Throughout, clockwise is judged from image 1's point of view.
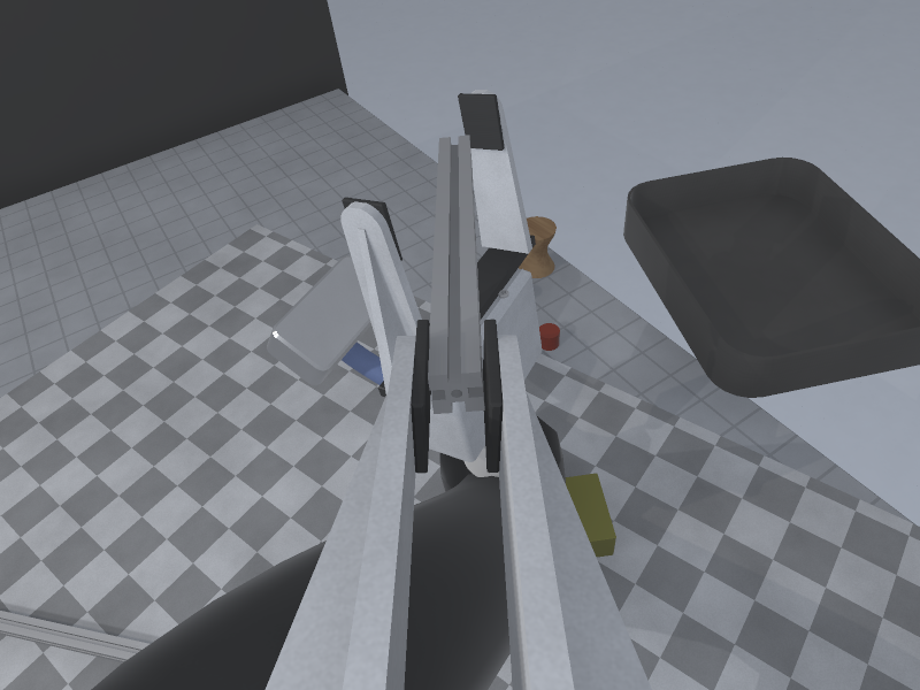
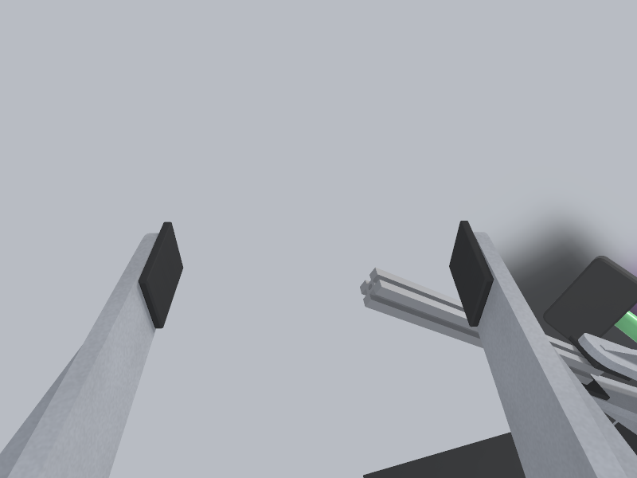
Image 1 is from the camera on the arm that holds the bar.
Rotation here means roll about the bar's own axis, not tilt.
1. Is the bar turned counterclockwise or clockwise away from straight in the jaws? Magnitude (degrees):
counterclockwise, 6 degrees
